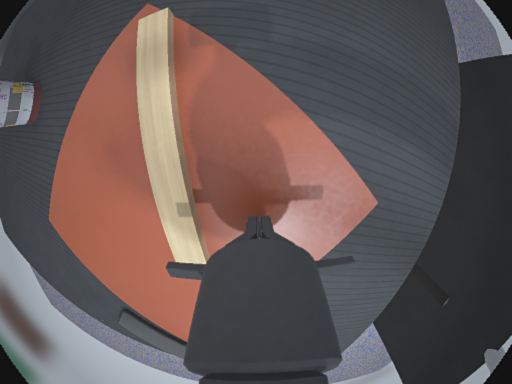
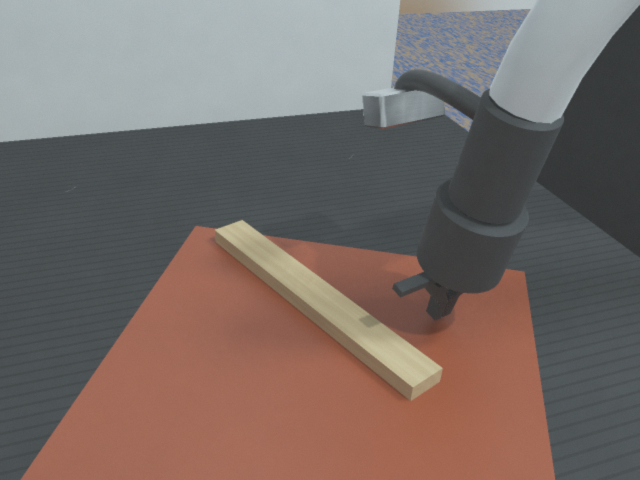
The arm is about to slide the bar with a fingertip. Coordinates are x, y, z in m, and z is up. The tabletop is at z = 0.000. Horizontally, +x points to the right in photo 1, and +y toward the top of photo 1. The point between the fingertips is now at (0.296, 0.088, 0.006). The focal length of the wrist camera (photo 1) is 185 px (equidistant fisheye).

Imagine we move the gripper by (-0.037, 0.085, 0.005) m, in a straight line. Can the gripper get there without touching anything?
Yes.

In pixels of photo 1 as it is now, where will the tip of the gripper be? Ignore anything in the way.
(202, 104)
